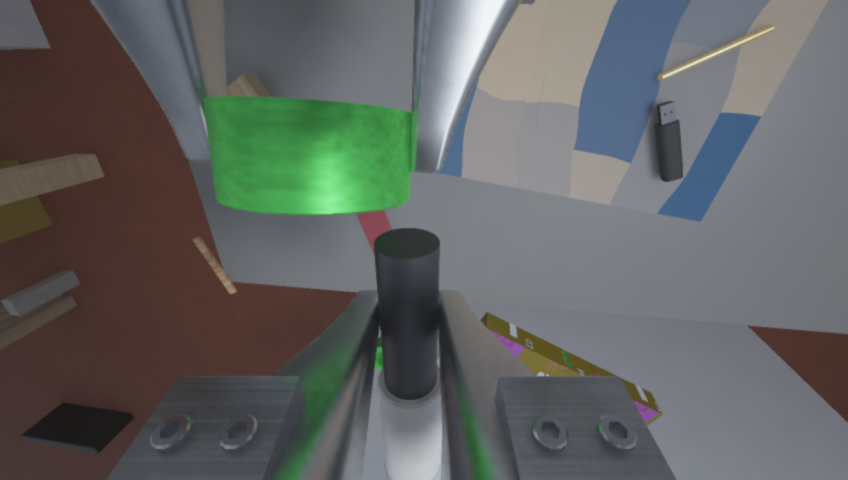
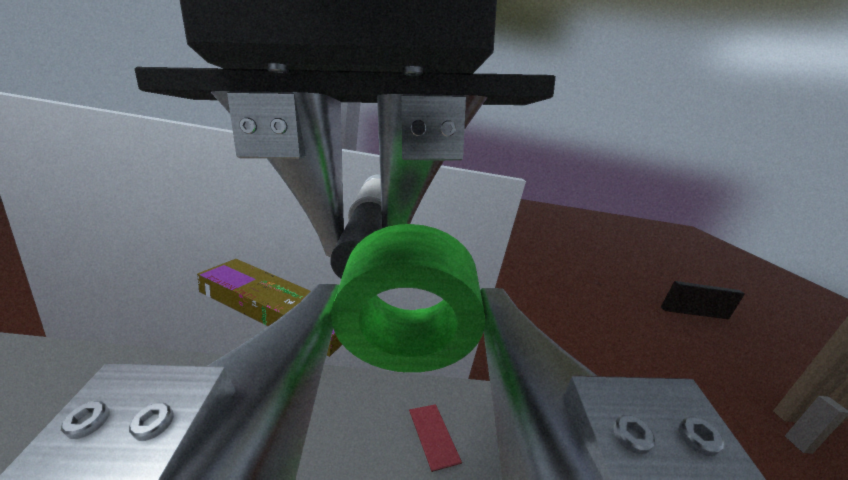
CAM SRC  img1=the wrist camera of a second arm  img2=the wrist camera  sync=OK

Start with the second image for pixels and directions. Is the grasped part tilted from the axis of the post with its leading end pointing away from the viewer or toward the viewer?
toward
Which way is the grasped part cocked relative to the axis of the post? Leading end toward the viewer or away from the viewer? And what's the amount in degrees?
toward, 11.4 deg
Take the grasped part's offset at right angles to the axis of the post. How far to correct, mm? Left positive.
16 mm
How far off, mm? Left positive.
-16 mm
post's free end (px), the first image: (407, 242)
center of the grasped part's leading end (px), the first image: (320, 196)
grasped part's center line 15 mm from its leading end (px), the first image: (316, 114)
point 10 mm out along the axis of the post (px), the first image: (405, 196)
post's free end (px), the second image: (354, 262)
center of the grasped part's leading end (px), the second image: (411, 279)
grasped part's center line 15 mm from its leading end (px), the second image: (408, 321)
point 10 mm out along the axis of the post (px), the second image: (348, 279)
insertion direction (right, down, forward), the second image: [-0.03, -0.38, 0.93]
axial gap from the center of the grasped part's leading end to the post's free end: 10 mm
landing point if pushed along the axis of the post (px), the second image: (411, 263)
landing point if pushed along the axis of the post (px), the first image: (326, 241)
